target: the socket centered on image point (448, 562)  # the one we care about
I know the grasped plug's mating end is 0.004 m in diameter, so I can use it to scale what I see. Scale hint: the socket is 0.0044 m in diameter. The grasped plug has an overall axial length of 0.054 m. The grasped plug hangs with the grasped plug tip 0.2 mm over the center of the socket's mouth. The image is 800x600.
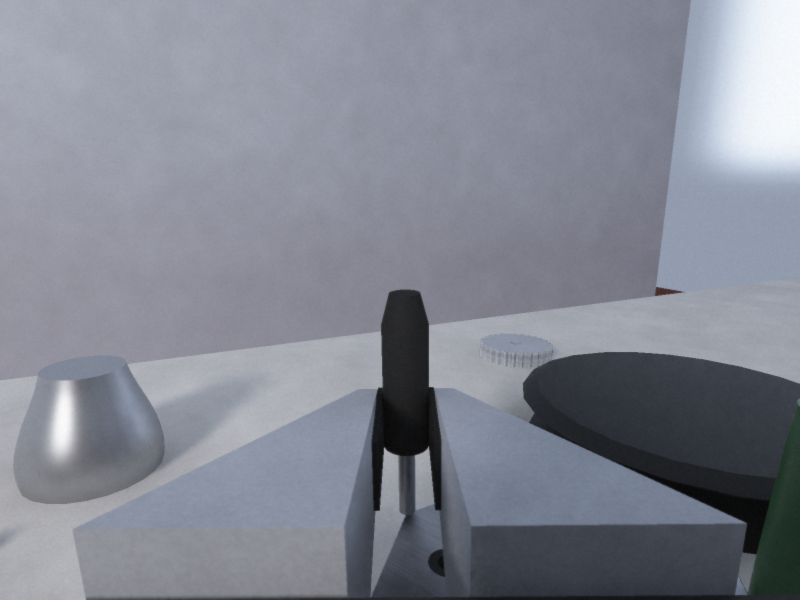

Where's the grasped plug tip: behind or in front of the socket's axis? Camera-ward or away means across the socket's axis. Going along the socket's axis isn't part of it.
Behind
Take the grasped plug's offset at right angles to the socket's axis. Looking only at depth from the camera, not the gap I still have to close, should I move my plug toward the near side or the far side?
Toward the near side.
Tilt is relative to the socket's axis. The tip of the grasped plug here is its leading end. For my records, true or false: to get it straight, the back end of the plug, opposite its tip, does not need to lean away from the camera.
False
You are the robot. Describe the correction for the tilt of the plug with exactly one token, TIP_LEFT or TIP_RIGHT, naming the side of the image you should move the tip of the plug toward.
TIP_LEFT
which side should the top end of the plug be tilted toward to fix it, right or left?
right
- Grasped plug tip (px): (407, 511)
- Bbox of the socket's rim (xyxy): [437, 555, 458, 570]
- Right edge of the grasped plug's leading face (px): (413, 511)
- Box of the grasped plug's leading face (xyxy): [401, 508, 413, 515]
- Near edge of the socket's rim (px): (448, 570)
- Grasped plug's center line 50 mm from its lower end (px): (404, 310)
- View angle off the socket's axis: 50.8 degrees
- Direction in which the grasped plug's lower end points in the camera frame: [0.01, 0.97, 0.23]
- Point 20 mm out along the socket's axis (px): (451, 475)
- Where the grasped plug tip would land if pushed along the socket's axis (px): (407, 512)
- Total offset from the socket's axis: 18.6 mm
